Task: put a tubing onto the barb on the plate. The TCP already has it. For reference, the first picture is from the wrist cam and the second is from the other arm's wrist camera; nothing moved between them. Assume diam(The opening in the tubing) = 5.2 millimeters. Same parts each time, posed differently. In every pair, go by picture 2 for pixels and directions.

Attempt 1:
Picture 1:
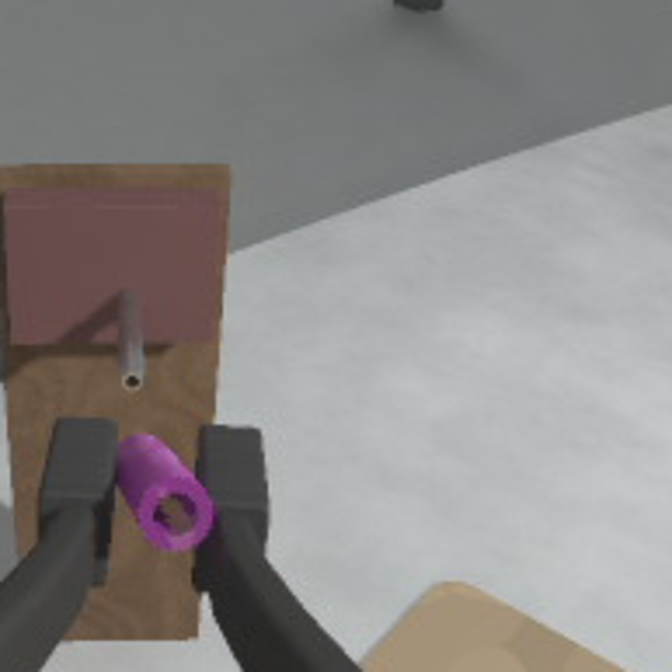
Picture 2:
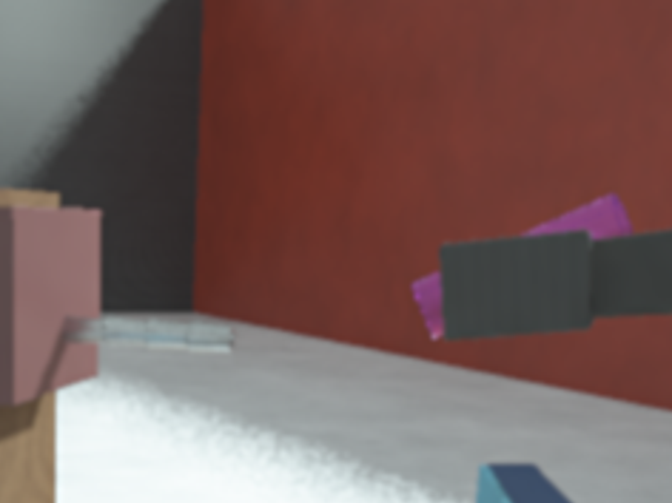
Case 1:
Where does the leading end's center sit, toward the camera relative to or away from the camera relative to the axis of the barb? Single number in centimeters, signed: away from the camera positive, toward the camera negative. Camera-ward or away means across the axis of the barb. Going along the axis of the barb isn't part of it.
-0.03
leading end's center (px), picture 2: (422,311)

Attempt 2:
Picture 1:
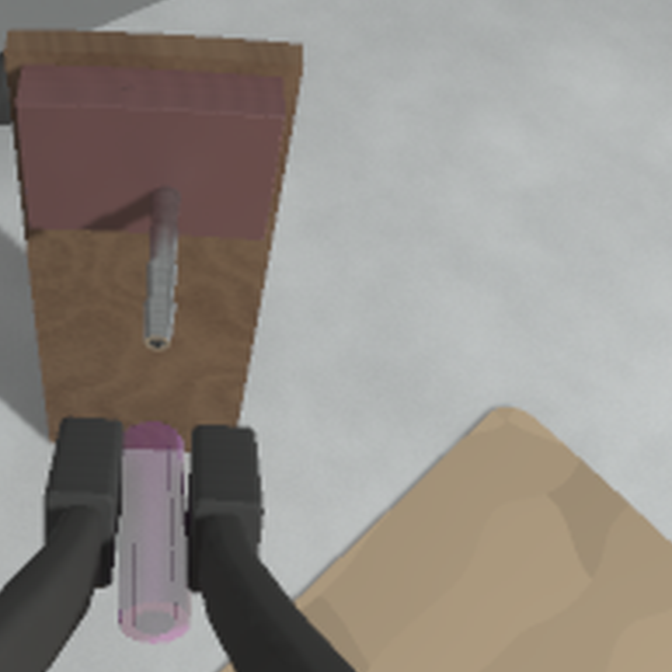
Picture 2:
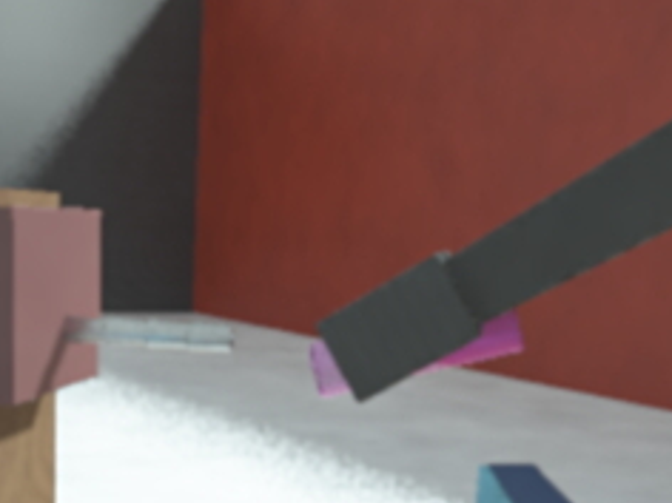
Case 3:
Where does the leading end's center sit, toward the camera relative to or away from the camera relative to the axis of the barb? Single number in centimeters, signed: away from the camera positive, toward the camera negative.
+0.04
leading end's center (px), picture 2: (316,371)

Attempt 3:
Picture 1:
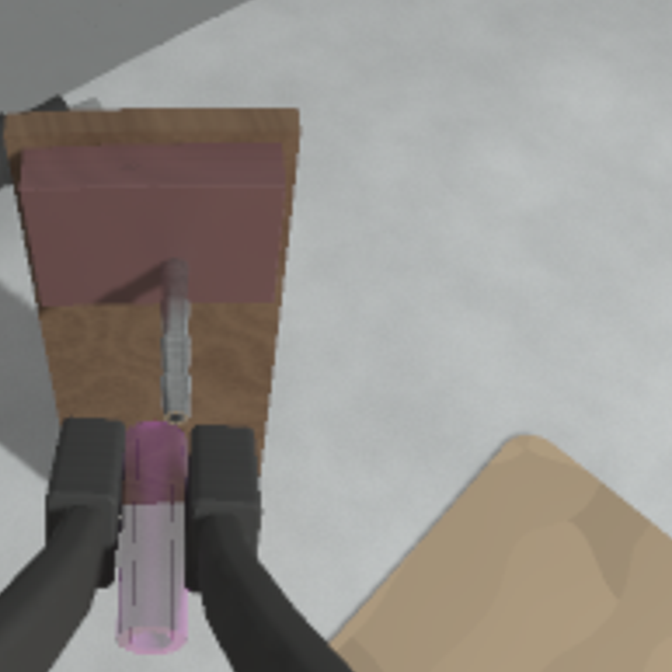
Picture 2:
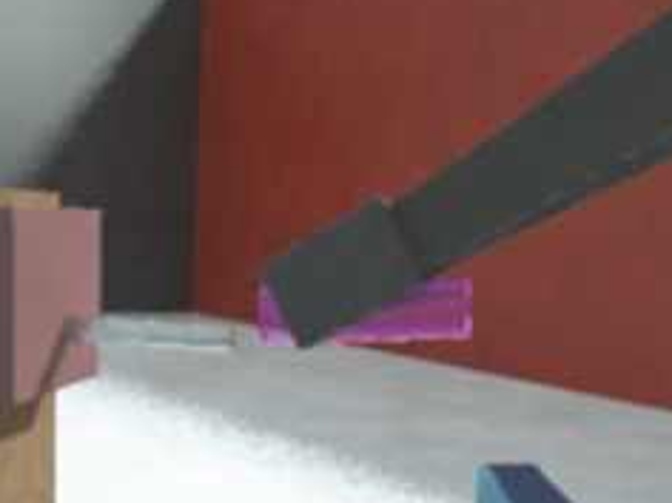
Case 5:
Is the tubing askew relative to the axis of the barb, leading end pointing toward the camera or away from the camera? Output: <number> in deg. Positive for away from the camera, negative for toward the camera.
+1
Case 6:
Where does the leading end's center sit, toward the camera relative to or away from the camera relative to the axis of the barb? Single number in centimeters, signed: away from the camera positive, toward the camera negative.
-0.34
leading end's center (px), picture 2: (262,316)

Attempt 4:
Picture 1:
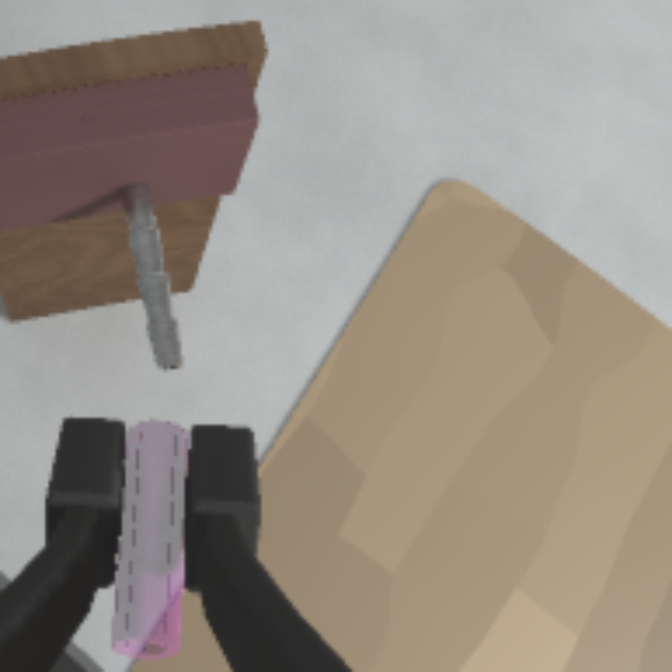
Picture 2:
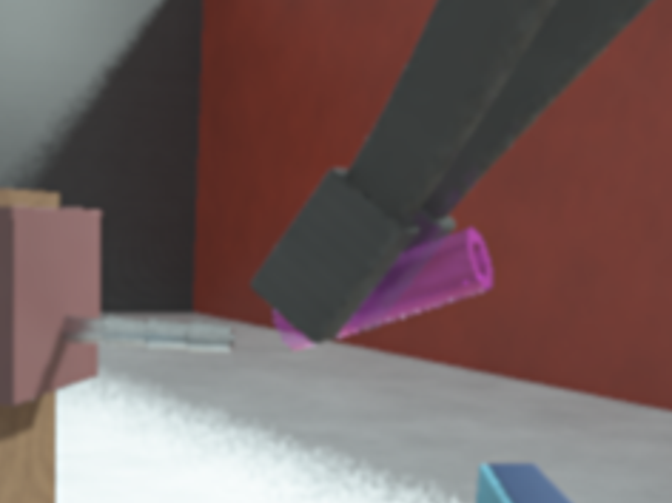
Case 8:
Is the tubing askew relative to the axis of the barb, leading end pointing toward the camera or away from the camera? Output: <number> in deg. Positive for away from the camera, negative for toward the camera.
+17
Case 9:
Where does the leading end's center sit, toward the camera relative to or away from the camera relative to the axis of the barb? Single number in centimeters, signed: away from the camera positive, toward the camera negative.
-0.42
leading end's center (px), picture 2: (287,323)
